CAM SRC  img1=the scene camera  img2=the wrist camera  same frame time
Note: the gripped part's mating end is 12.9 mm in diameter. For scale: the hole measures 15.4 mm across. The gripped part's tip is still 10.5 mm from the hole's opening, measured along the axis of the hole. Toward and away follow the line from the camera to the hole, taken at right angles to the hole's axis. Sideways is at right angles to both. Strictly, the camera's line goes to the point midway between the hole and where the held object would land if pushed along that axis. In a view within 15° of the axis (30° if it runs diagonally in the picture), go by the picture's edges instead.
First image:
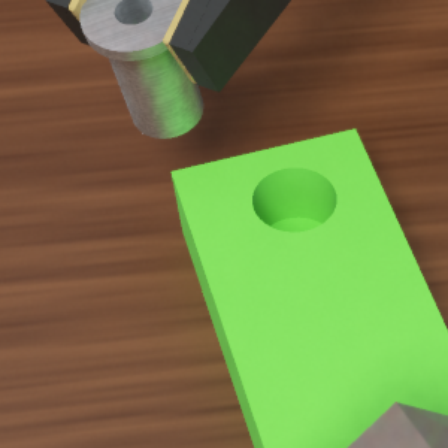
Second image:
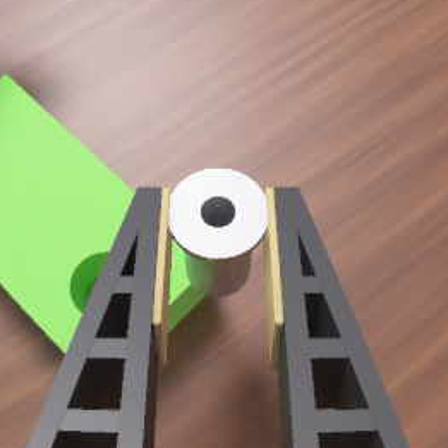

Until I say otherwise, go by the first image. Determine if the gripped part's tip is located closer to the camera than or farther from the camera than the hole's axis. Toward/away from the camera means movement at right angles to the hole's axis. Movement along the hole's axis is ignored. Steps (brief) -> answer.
The first image: tip at (167, 110), hole at (294, 199)
The second image: tip at (218, 267), hole at (104, 285)
Let g be the gap along the axis, d the offset away from the first image's camera, and s the offset to the right in the first image
s ≈ -20.6 mm
In the first image it looks 16.5 mm out along the axis: 0.67 g + 0.74 d + 0.06 s = 16.5
In the second image it looks -9.7 mm out along the axis: 0.34 g - 0.94 d - 0.01 s = -9.7
Solving: g = 10.6 mm, d = 14.4 mm
So: Farther

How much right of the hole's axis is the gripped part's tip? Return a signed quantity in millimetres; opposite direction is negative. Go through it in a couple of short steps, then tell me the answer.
Tip at (167, 110), hole at (294, 199)
Gap along the axis ≈ 10.5 mm
Pushed straight in, it lands at (175, 152)
Its miss has a component of 112.1 px left
Scale that way ≈ 5.45 px/mm
Offset = 112.1 / 5.45 = 20.6 mm
So: -20.6

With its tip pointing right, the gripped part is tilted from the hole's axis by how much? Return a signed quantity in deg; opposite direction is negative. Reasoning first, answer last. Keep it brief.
Tip at (167, 110)
20 mm back along its center line: (138, 23)
If it were straight, that would be at (150, 16)
The difference has a component of 12.9 px left
At about 6.24 px/mm, that's 12.9 / 6.24 = 2.1 mm
Its upper end leans asin(2.1 / 20) = 6° that way, so its tip points right
So: 6

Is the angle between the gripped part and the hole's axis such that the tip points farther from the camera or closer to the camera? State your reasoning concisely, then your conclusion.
If it were straight, the gripped part would be seen about 47° from end-on
It's seen about 44° from end-on
Its upper end leans 47 - 44 = 3° closer to the camera, so its tip points farther from the camera
So: Farther

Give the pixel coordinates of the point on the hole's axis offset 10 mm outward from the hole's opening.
(292, 159)

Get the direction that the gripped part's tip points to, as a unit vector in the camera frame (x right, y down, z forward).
[0.07, 0.42, 0.91]

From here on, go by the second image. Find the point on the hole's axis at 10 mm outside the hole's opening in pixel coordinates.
(94, 271)

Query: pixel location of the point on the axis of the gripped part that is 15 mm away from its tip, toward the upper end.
(218, 232)

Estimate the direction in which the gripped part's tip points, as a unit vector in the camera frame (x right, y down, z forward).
[0.00, 0.49, 0.87]

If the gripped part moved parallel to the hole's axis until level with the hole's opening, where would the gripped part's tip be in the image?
(220, 282)
